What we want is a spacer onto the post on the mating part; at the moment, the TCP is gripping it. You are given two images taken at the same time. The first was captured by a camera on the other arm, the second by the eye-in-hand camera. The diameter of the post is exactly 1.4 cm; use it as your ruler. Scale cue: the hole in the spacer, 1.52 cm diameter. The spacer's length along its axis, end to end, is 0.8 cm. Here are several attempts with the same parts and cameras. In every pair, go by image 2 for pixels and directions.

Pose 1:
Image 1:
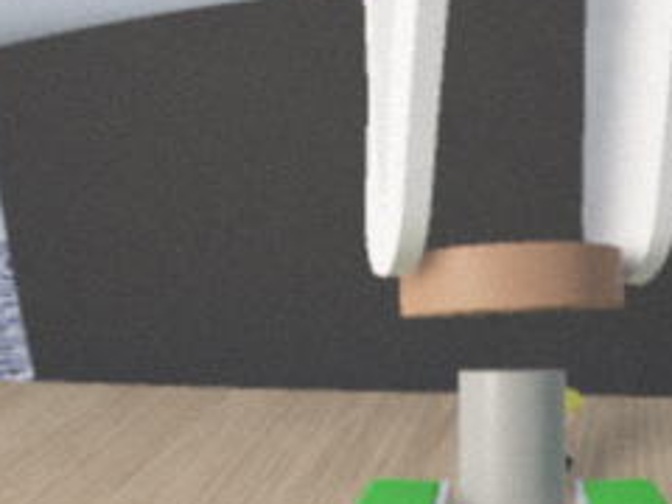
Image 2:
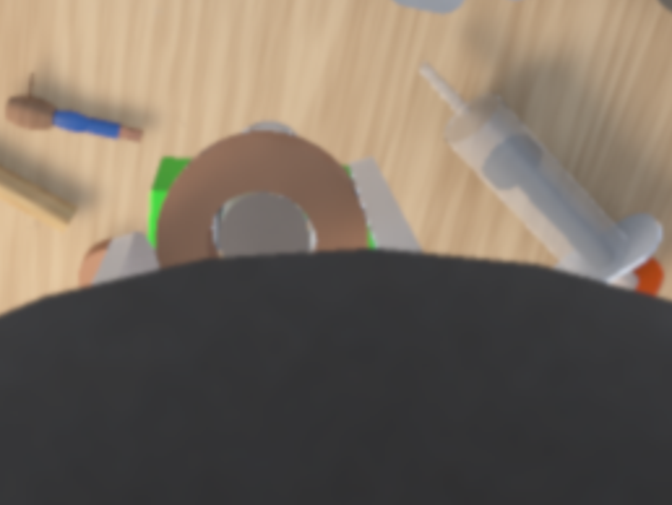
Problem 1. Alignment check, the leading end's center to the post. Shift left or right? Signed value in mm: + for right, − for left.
0
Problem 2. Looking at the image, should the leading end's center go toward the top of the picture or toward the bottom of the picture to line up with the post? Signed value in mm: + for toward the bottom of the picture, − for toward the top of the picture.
3
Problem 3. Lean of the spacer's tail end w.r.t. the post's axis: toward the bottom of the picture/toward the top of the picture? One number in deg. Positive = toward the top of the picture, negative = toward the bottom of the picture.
-1
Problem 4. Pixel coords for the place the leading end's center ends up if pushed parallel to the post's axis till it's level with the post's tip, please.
[265, 218]

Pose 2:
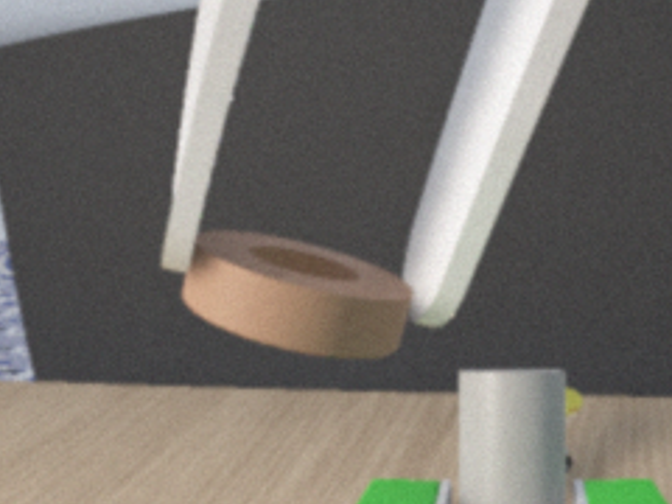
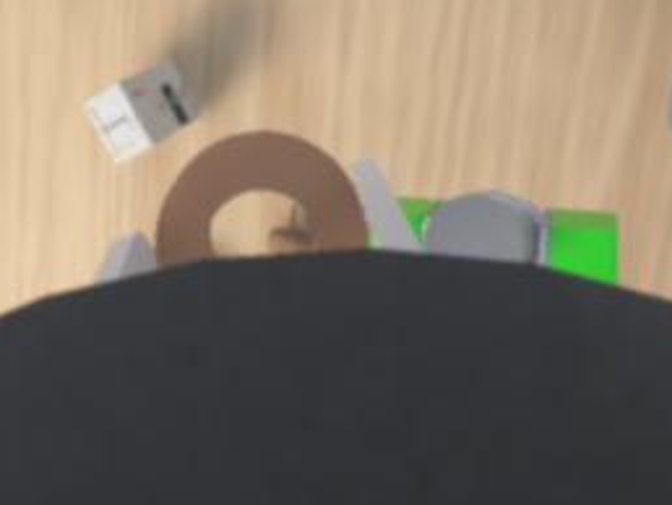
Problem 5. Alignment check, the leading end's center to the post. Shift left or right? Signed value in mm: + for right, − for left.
29
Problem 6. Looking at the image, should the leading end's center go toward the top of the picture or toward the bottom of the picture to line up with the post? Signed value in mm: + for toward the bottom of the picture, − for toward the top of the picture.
2
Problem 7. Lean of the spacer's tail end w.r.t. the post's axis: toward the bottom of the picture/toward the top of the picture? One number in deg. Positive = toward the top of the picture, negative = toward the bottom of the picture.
-14
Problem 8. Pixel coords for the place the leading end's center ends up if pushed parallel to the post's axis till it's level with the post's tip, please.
[276, 231]

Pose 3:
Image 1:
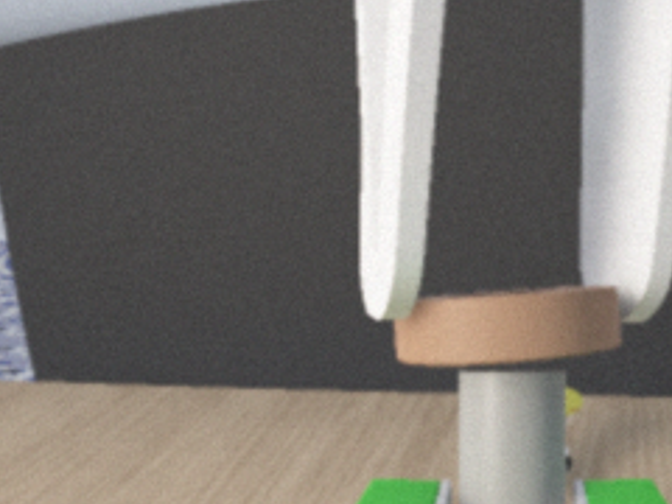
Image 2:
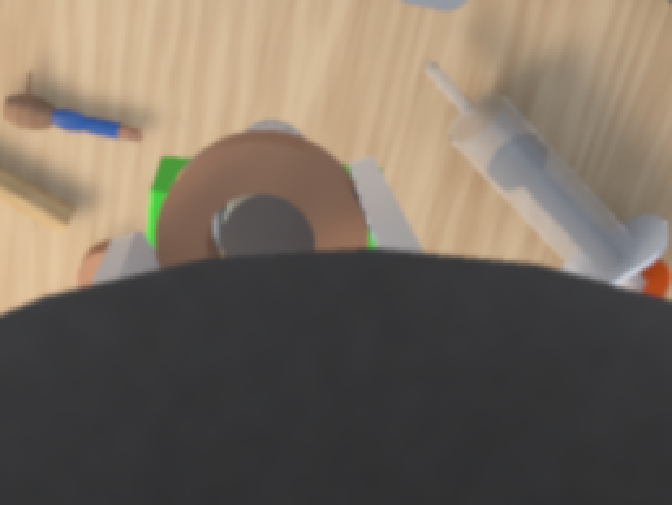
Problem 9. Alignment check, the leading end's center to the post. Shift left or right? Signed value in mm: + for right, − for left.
0
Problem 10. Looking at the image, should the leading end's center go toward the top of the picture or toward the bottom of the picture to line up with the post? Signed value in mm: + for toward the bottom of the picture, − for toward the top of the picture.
2
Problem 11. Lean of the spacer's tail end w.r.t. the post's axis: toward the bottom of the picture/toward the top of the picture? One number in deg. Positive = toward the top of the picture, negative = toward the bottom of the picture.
-5
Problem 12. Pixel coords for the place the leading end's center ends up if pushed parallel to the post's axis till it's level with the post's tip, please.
[265, 224]
